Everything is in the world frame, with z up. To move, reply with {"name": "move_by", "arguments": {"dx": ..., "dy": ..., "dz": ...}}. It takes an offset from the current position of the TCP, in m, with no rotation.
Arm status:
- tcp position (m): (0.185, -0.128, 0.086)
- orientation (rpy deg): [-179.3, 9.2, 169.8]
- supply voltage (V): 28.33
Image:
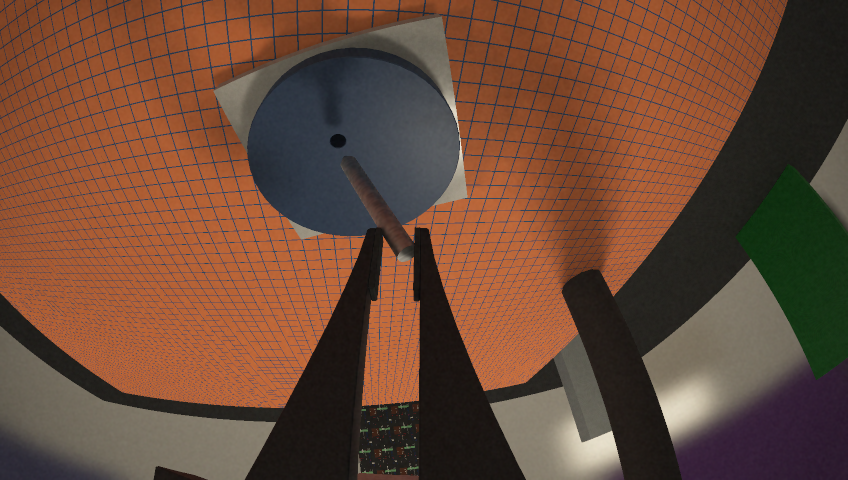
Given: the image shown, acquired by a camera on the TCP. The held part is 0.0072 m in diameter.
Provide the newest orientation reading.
[-179.3, 9.2, 169.8]
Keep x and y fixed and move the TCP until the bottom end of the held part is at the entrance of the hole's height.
{"name": "move_by", "arguments": {"dx": 0.000, "dy": 0.000, "dz": -0.016}}
